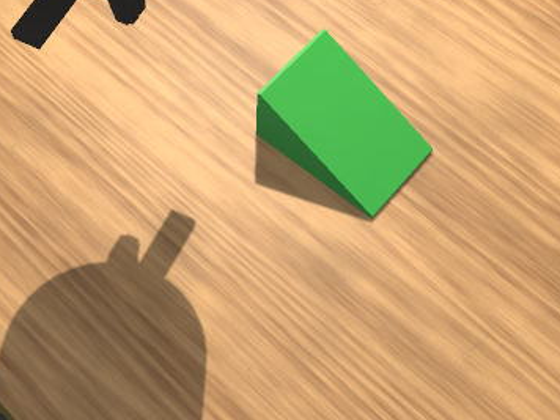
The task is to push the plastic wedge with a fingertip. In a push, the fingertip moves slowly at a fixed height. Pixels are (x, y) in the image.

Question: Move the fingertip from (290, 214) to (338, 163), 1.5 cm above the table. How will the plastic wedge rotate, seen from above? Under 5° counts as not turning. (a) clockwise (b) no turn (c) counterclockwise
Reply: c
